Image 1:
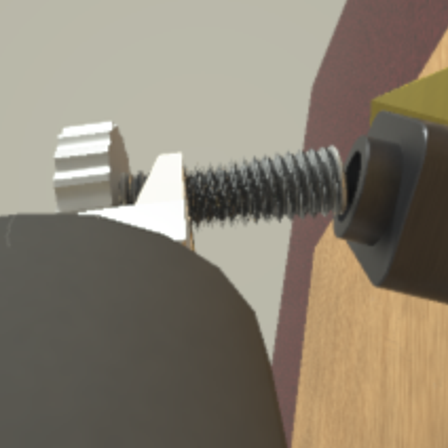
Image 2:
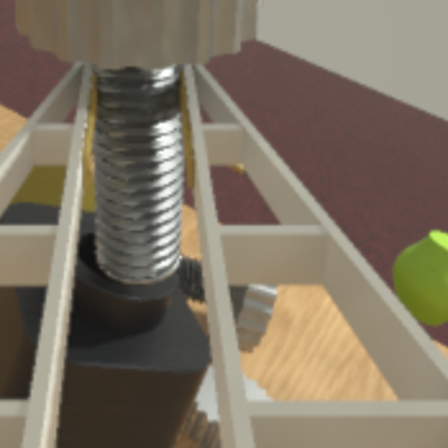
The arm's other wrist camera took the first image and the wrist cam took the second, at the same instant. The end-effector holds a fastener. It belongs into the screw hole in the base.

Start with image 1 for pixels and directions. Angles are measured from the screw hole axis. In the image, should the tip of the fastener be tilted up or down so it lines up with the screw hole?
down
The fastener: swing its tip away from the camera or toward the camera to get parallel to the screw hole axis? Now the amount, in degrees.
toward, 1.2°
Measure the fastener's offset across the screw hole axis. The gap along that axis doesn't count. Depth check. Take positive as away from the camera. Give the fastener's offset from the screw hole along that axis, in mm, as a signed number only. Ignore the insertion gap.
-6.4
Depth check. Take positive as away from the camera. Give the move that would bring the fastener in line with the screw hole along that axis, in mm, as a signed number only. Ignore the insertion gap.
+6.4
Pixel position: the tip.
(338, 179)
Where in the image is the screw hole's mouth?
(348, 186)
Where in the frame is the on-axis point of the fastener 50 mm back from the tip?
(160, 202)
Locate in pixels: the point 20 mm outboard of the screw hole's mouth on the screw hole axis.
(281, 170)
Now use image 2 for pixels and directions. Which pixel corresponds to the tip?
(138, 257)
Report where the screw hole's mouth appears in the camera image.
(117, 257)
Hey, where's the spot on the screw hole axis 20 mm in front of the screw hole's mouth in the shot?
(144, 184)
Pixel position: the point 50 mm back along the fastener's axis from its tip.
(138, 62)
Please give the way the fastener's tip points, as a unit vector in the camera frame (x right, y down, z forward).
[0.00, 0.91, 0.41]
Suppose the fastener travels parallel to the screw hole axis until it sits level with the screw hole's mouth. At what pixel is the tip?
(132, 274)
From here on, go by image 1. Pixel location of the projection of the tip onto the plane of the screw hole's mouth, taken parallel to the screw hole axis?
(354, 183)
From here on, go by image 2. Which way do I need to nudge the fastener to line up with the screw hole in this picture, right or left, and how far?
Left, 4.6 mm
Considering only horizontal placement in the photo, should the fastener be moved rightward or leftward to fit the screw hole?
It should be moved leftward.
